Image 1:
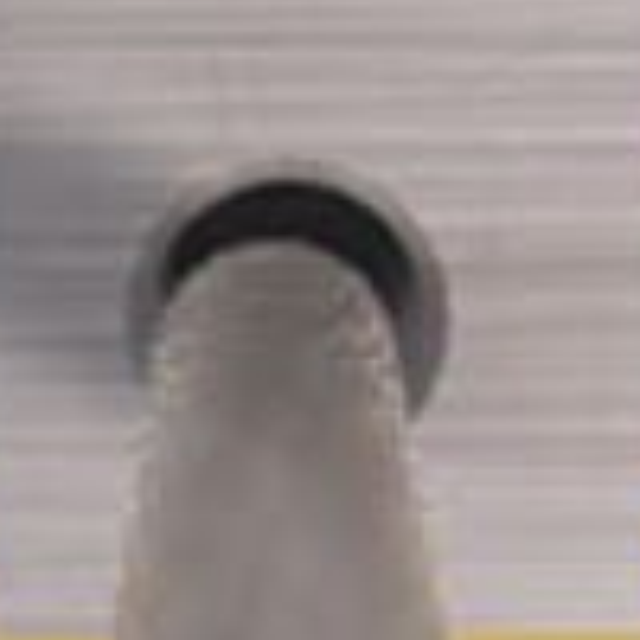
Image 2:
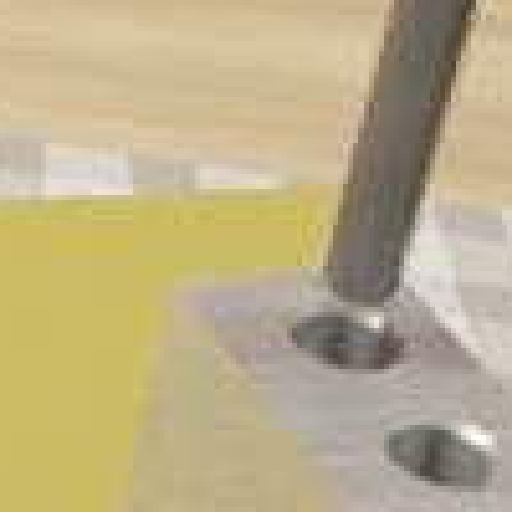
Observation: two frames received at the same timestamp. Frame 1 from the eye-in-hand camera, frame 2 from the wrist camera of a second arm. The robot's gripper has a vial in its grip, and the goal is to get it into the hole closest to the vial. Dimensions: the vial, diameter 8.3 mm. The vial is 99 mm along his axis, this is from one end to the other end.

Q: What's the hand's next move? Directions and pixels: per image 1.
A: Move the vial 0.6 mm toward the top of the picture. Then guide it straight in.
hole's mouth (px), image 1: (287, 319)
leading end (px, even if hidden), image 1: (275, 359)
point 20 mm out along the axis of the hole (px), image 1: (291, 426)
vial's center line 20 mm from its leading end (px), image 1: (276, 455)
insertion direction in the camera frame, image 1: [-0.01, -0.02, 1.00]
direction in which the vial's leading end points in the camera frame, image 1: [-0.01, 0.01, 1.00]
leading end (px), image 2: (355, 294)
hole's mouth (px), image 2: (344, 336)
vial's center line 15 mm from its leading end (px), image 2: (391, 161)
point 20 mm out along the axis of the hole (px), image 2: (389, 157)
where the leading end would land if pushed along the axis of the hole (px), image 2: (346, 332)
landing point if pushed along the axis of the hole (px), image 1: (274, 337)
